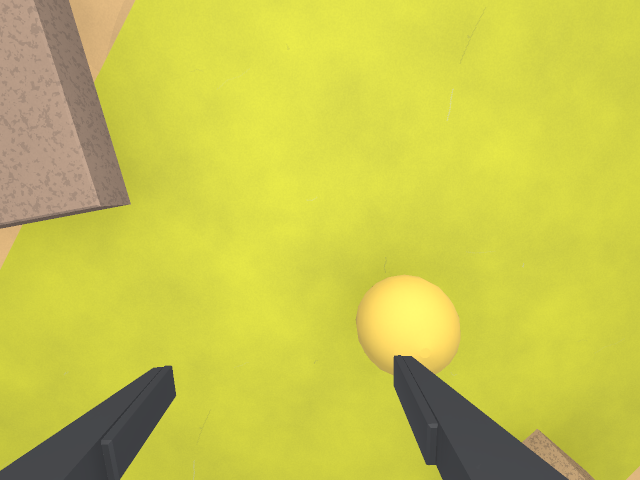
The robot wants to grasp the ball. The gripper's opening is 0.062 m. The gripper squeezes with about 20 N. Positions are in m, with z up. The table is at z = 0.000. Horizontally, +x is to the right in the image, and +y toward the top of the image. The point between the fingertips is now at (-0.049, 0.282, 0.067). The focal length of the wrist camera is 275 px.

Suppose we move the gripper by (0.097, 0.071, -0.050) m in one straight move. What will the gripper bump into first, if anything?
Nothing
